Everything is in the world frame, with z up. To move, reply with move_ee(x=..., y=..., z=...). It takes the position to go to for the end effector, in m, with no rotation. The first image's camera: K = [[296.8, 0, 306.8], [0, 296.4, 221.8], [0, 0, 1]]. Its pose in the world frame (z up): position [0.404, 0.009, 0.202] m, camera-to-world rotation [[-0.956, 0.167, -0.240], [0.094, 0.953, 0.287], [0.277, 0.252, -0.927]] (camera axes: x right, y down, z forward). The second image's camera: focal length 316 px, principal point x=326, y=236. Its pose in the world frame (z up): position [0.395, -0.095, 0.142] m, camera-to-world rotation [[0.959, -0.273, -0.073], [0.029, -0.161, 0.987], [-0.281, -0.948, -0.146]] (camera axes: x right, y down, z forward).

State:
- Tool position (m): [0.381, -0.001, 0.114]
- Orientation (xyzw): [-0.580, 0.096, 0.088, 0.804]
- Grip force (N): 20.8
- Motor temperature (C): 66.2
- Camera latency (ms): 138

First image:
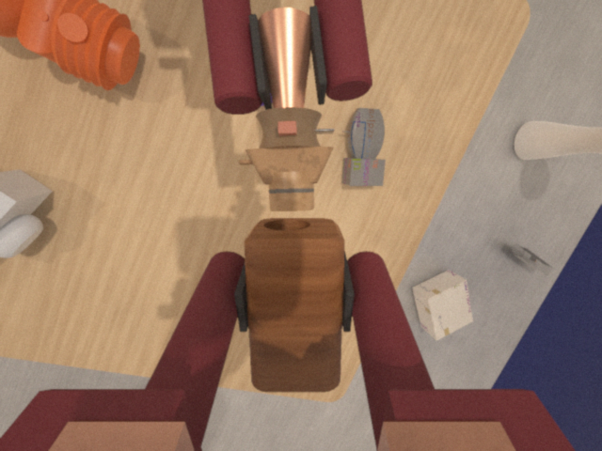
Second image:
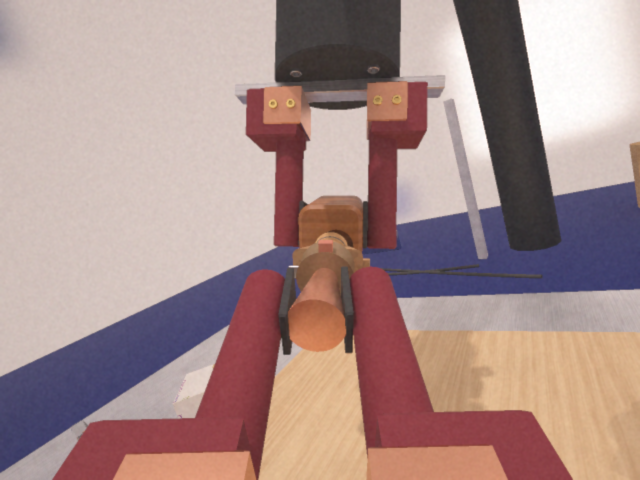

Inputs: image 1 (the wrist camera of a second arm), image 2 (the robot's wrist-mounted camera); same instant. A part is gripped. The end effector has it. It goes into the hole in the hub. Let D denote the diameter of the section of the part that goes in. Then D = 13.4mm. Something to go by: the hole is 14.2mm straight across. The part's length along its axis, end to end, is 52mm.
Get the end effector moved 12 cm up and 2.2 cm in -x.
move_ee(x=0.359, y=-0.001, z=0.234)
